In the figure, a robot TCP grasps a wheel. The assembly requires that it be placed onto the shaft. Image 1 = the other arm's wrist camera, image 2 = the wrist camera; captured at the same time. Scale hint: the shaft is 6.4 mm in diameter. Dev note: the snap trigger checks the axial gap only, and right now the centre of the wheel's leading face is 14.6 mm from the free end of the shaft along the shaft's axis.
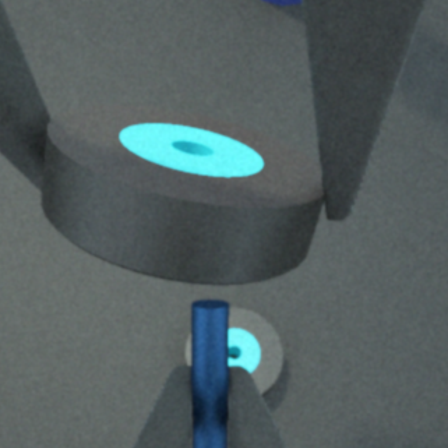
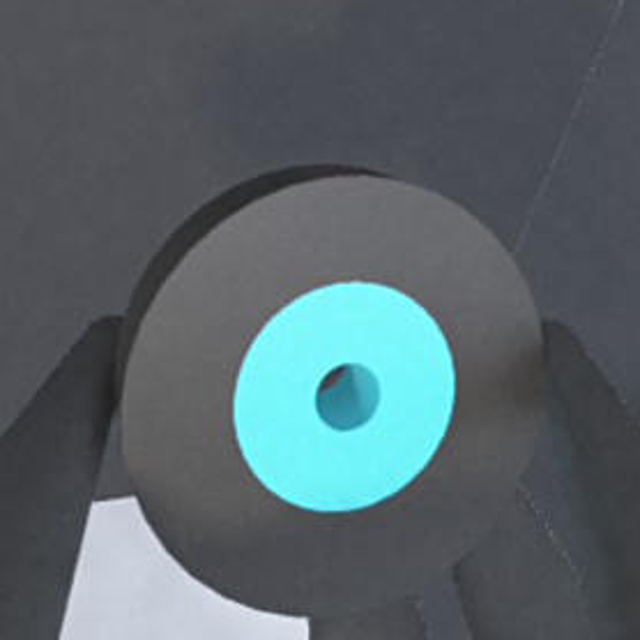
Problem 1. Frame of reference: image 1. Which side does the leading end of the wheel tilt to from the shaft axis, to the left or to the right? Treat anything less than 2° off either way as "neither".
left

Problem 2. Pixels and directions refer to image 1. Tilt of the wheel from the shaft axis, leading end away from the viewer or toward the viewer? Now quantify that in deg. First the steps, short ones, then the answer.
If it were straight, the wheel would be seen about 83° from end-on
It's seen about 66° from end-on
Its back end leans 83 - 66 = 17° toward the viewer, so its leading end points away from the viewer
Answer: away, 17°

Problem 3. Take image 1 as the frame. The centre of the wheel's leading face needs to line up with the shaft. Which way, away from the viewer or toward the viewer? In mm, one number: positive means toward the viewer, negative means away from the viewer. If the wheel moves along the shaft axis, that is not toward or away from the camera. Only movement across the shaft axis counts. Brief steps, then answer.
Leading end at [178, 217], shaft at [210, 303]
Gap along the axis ≈ 14.6 mm
Pushed straight on, it lands at [179, 303]
Its miss has a component of 0.9 px away from the viewer
Scale that way ≈ 1.55 px/mm
Offset = 0.9 / 1.55 = 0.6 mm
Answer: +0.6
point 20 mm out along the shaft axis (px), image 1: [210, 184]
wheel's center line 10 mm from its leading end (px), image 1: [190, 160]
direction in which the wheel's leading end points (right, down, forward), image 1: [-0.21, 0.88, 0.42]
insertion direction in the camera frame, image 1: [-0.01, 0.99, 0.16]
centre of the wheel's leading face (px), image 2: [316, 360]
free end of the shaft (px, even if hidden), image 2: [359, 340]
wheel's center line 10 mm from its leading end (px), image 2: [342, 390]
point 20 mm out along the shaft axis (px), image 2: [364, 353]
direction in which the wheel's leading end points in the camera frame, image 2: [-0.31, -0.03, 0.95]
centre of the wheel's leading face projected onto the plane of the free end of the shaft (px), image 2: [318, 350]
